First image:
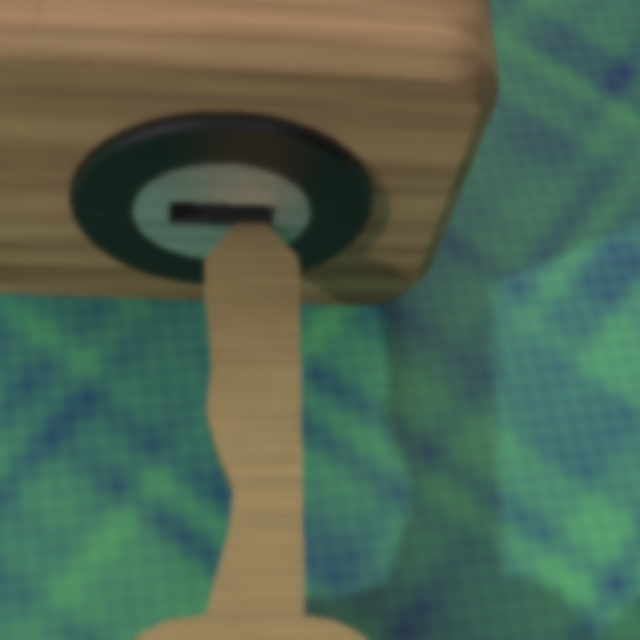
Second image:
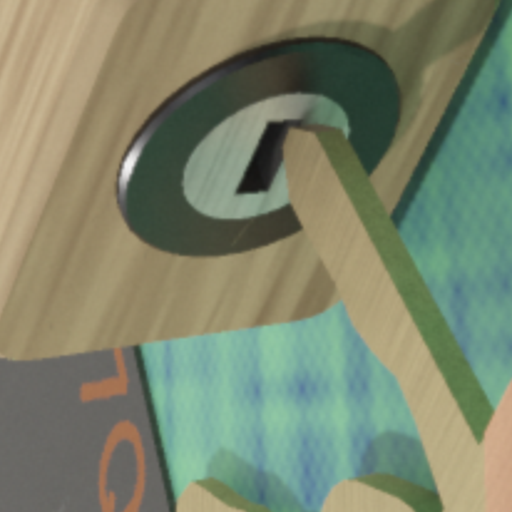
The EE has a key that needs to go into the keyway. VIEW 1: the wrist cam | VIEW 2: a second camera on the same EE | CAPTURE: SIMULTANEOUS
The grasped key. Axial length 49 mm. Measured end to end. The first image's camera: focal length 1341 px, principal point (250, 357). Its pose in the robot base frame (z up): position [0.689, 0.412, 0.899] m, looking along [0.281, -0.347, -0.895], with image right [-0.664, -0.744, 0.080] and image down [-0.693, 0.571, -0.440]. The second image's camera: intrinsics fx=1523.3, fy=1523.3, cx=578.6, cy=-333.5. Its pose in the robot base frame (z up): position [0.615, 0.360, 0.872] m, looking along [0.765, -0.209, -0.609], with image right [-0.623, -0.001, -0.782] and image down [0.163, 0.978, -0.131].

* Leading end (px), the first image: (250, 230)
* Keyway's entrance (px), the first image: (221, 214)
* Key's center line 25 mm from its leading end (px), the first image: (250, 554)
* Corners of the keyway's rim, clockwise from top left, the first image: (169, 201), (276, 205), (272, 226), (168, 222)
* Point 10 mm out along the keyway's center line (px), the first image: (221, 334)
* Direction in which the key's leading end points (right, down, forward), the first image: [0.00, -0.92, 0.39]
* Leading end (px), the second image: (299, 135)
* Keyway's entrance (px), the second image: (267, 156)
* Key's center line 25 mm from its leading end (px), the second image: (445, 418)
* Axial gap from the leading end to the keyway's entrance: 0 mm
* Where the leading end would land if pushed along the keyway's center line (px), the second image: (298, 133)
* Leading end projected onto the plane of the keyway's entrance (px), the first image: (250, 227)
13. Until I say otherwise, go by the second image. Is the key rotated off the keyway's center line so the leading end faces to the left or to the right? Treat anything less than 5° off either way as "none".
none
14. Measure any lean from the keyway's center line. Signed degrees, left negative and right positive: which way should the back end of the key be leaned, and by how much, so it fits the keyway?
-2°
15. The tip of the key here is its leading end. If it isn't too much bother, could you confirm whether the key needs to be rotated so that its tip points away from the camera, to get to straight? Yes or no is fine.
Yes
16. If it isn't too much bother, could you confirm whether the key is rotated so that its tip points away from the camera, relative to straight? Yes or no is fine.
No
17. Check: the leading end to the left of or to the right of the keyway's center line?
Right
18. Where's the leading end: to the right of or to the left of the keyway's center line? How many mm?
Right, 3 mm
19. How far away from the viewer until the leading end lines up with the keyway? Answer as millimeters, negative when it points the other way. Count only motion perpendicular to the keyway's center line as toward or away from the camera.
1
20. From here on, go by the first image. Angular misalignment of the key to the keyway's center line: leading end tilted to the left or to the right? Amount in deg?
0°
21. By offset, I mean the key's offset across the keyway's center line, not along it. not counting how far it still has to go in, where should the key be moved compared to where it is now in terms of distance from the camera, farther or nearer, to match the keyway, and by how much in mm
nearer, 2 mm
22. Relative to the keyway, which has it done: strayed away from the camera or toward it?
away
